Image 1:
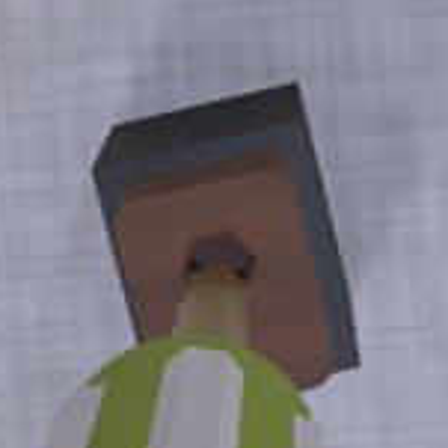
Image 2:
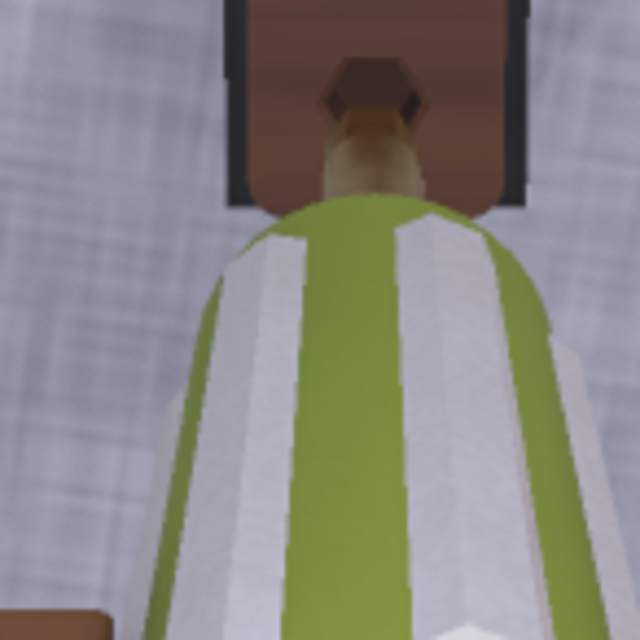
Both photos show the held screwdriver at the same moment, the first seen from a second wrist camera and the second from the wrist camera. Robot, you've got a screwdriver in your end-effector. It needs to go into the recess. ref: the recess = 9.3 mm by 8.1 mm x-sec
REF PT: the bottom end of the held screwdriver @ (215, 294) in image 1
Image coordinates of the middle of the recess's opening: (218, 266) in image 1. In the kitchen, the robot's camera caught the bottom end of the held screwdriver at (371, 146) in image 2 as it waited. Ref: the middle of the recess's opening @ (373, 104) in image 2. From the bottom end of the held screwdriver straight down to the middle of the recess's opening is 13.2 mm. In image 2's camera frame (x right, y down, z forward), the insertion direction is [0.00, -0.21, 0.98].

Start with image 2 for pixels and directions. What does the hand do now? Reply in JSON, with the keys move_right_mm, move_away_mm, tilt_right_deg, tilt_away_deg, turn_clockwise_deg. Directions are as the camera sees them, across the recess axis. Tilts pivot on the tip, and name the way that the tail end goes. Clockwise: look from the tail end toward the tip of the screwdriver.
{"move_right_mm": 0.1, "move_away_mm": -0.1, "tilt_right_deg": 0, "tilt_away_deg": 0, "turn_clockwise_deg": 0}
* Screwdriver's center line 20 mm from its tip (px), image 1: (207, 346)
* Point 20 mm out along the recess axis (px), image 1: (213, 311)
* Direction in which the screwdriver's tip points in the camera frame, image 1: [0.01, -0.16, 0.99]
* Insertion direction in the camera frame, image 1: [0.01, -0.16, 0.99]
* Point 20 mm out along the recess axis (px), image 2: (372, 167)
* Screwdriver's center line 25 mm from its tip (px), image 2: (373, 236)
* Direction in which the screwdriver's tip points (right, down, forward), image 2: [-0.01, -0.21, 0.98]
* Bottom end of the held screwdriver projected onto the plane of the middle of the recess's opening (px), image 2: (372, 106)
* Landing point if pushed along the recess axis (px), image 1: (219, 265)
